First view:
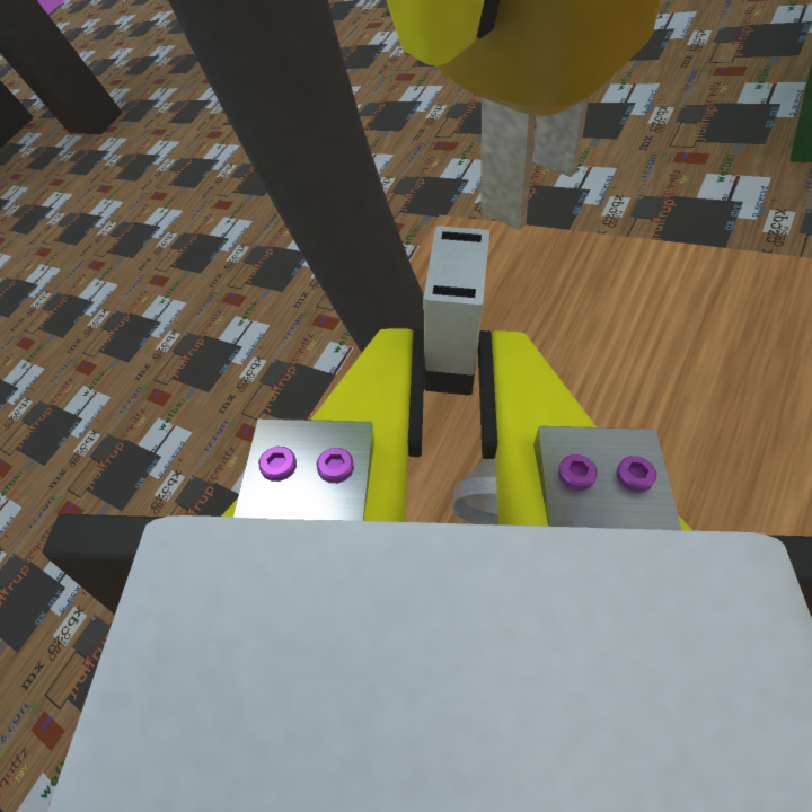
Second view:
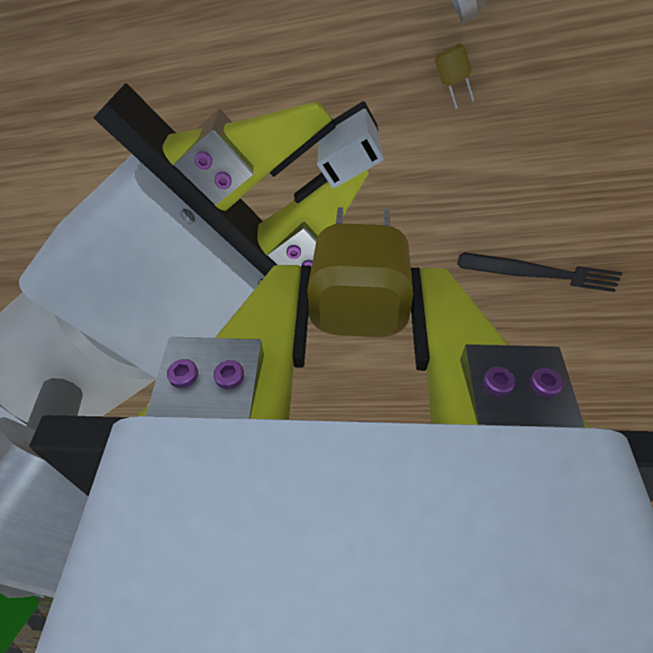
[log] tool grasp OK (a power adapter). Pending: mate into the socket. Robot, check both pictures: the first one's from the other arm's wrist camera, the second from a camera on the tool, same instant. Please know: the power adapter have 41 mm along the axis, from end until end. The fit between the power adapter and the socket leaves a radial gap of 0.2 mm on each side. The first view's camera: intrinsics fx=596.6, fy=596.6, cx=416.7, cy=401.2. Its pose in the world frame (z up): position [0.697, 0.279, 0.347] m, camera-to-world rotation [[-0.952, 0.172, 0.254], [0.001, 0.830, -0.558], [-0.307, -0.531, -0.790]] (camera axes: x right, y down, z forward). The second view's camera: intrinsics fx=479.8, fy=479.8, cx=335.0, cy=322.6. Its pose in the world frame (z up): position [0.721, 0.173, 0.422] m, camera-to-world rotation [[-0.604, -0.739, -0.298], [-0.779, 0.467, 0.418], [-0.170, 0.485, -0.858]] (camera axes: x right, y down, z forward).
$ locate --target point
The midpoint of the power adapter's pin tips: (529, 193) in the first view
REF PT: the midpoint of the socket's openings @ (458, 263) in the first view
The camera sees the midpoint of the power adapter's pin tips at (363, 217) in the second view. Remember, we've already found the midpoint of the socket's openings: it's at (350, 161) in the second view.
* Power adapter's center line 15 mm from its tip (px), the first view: (538, 90)
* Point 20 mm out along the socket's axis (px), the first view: (464, 154)
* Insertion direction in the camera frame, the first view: [0.01, 0.55, 0.84]
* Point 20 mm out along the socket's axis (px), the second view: (352, 196)
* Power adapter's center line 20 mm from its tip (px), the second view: (361, 257)
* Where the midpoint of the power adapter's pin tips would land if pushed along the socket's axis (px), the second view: (360, 190)
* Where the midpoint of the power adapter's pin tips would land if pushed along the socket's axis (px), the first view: (515, 275)
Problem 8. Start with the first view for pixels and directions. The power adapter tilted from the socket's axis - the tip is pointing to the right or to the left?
Right
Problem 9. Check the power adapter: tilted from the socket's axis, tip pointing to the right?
Yes
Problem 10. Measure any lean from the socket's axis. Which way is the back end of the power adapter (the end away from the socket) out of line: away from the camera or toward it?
Toward it
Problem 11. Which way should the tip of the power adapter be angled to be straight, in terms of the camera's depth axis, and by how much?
Toward the camera, 2°
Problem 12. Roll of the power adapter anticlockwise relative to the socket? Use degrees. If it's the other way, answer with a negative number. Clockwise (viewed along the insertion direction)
-32
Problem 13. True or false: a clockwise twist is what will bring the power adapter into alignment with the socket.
False
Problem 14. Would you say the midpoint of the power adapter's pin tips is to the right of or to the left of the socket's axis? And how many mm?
9.5 mm right
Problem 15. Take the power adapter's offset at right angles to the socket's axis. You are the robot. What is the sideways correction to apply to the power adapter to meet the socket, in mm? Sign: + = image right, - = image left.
-9.5 mm
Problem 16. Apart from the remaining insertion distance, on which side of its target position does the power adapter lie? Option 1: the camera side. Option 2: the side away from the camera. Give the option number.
1
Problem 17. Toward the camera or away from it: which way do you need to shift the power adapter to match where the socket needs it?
Away
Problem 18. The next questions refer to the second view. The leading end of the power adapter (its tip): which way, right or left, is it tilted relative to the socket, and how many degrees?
Right, 4°
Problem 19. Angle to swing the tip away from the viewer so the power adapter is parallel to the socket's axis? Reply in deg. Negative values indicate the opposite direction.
-3
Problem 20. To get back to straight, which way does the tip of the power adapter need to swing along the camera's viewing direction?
Toward the camera
